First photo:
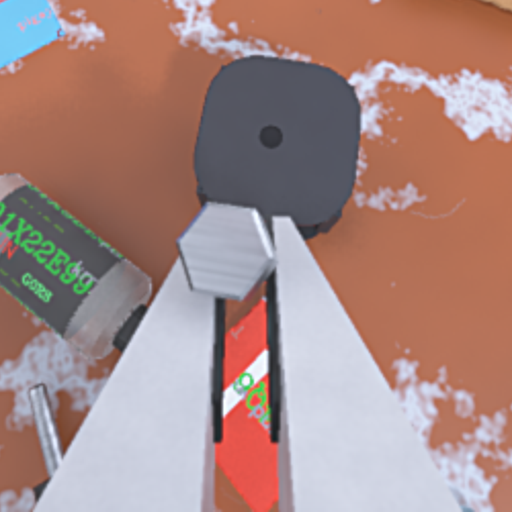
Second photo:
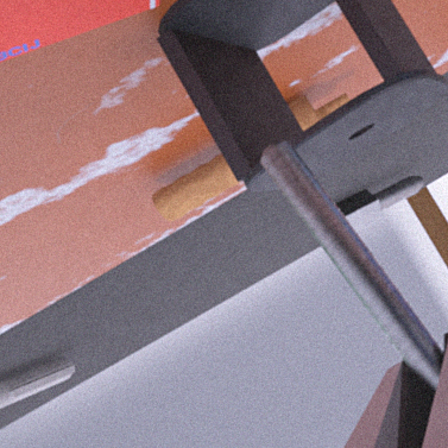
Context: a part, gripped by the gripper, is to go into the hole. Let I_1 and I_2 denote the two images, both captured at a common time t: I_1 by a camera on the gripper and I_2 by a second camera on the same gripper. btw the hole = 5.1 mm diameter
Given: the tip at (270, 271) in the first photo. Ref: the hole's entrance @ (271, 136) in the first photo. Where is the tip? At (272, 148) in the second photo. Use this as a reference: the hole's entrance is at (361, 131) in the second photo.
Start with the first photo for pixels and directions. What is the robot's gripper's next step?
Swing the part's back end 8 degrees to the right, pivoting on its tip. Shift the part 0.5 mm to the right and 27.5 mm toward the top of the picture. Then slide it straight in.
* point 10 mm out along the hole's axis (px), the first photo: (272, 123)
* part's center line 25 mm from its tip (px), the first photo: (256, 265)
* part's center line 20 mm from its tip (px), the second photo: (360, 268)
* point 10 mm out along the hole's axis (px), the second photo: (392, 182)
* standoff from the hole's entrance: 0.4 mm
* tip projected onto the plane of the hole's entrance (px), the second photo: (270, 146)
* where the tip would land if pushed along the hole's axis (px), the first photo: (270, 271)
